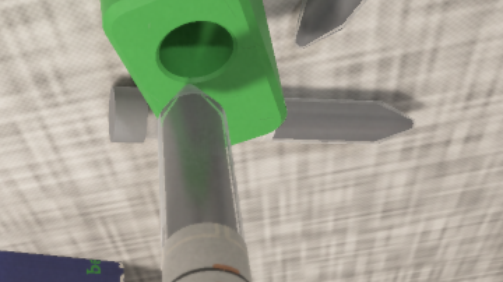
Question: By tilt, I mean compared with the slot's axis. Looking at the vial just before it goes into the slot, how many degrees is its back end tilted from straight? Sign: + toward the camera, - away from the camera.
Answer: +18°
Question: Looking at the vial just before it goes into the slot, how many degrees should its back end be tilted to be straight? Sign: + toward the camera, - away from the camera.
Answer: -18°
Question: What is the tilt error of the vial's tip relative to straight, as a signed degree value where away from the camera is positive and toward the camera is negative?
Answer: +18°
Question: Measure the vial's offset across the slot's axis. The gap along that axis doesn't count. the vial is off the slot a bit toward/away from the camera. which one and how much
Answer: away, 9 mm
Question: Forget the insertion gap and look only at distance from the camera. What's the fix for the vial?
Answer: Move it toward the camera.
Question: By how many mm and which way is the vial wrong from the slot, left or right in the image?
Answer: 3 mm left
